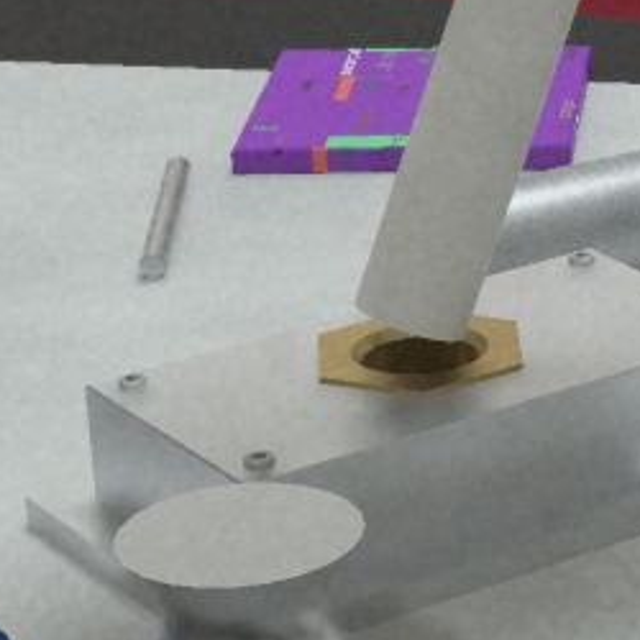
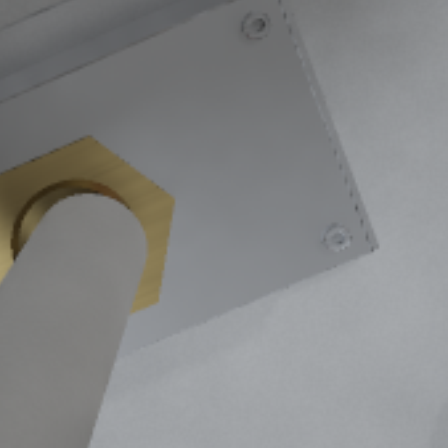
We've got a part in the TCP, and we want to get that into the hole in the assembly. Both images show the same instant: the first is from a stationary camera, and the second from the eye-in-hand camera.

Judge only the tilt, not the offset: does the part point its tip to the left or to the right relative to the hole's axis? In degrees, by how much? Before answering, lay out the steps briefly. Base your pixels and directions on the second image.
Tip at (90, 246)
50 mm back along its center line: (39, 355)
If it were straight, that would be at (192, 344)
The difference has a component of 144.4 px to the left
At about 7.81 px/mm, that's 144.4 / 7.81 = 18.5 mm
Its back end leans asin(18.5 / 50) = 22° that way, so its tip points to the right
=> right, 22 deg
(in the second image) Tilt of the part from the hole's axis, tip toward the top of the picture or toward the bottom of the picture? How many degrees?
up, 3 deg
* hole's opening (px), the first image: (419, 348)
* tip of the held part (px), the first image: (410, 318)
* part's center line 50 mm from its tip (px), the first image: (508, 24)
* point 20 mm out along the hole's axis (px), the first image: (412, 230)
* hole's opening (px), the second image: (74, 241)
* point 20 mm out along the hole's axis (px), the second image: (106, 272)
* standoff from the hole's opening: 5.4 mm
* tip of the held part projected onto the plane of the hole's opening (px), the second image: (82, 239)
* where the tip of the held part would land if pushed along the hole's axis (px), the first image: (411, 350)
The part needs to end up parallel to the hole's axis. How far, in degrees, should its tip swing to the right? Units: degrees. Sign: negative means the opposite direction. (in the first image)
21
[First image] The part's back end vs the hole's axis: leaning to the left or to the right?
right
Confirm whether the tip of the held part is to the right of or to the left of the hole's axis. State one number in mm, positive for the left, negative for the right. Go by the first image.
1.2
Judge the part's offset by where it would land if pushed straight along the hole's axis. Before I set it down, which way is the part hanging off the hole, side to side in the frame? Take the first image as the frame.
Left
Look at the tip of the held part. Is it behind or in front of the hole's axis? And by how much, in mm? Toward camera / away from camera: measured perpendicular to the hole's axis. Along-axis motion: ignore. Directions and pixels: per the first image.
in front, 0.6 mm
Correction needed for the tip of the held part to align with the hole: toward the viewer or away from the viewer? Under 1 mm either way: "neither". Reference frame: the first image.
neither
